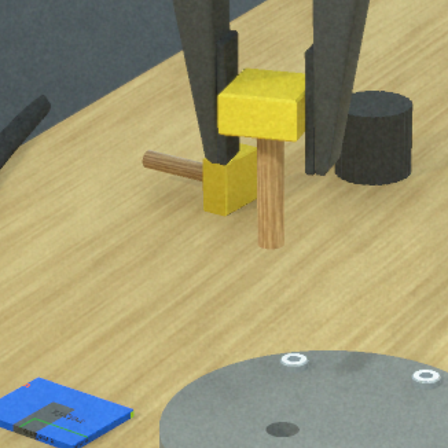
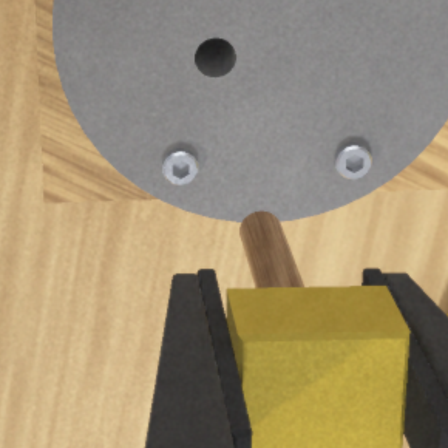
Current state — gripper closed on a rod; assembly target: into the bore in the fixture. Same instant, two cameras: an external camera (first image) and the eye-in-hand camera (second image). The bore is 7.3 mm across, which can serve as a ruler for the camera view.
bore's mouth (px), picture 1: x=282, y=429
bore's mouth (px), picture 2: x=215, y=57
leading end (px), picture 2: x=260, y=230
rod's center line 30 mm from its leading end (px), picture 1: x=270, y=107
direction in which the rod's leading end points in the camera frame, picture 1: [0.04, 0.90, 0.44]
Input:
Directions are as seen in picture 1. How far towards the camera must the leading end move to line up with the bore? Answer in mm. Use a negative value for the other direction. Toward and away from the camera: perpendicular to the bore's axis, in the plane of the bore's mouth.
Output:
-6.9
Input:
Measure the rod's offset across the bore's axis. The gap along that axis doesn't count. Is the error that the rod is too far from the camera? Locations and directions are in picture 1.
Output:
No
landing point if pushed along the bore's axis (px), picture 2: x=215, y=96
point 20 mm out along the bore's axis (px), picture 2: x=231, y=101
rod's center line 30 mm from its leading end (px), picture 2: x=310, y=378
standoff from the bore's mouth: 47.0 mm
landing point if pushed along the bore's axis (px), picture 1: x=272, y=444
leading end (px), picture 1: x=271, y=243
